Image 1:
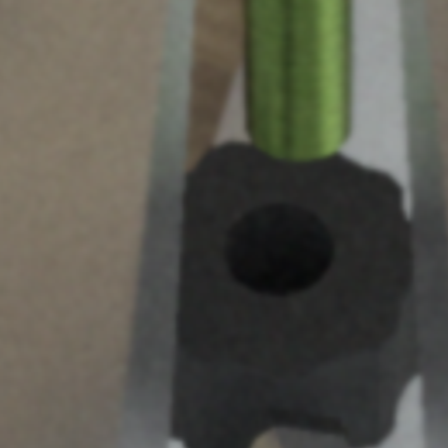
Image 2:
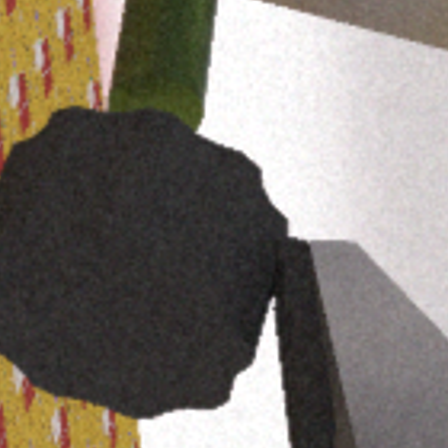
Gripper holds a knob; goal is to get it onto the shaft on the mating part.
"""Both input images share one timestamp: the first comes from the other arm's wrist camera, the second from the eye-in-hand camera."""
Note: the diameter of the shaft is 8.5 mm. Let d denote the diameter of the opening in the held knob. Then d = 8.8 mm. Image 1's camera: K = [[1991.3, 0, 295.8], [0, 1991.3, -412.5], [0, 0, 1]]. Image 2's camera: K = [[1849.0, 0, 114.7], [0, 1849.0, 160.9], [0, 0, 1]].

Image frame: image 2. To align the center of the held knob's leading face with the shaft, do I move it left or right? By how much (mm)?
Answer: 0.4 mm left
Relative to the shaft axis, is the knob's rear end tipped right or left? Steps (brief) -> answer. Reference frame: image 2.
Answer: Leading end at (146, 202)
10 mm back along its center line: (113, 298)
If it were straight, that would be at (132, 299)
The difference has a component of 19.6 px left
At about 12.85 px/mm, that's 19.6 / 12.85 = 1.5 mm
Its rear end leans asin(1.5 / 10) = 9° that way, so its leading end points right
Answer: Left
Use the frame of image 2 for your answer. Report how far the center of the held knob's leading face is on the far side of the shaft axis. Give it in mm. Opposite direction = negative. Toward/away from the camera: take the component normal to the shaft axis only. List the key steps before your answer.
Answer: Image 2: leading end at (146, 202), shaft at (155, 110)
Image 1: leading end at (278, 248), shaft at (299, 122)
Let g be the gap along the axis, d the offset away from image 2's camera, and s the offset to the right in image 2
s ≈ 0.4 mm
In image 2 it looks 7.5 mm out along the axis: 0.73 g + 0.68 d = 7.5
In image 1 it looks -1.7 mm across the axis (right is positive): 0.97 d + 0.25 s = -1.7
Solving: g = 12.0 mm, d = -1.9 mm
Answer: -1.9
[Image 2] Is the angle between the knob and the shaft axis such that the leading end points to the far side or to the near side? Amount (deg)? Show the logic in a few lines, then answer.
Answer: If it were straight, the knob would be seen about 50° from end-on
It's seen about 53° from end-on
Its rear end leans 53 - 50 = 3° to the far side, so its leading end points to the near side
Answer: 3° to the near side
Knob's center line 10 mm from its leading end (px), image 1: (280, 325)
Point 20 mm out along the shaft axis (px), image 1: (300, 315)
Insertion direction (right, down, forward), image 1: [-0.01, -0.90, -0.43]
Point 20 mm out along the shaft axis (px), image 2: (128, 292)
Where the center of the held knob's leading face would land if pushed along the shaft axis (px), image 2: (162, 96)
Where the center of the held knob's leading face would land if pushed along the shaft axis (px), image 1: (277, 130)
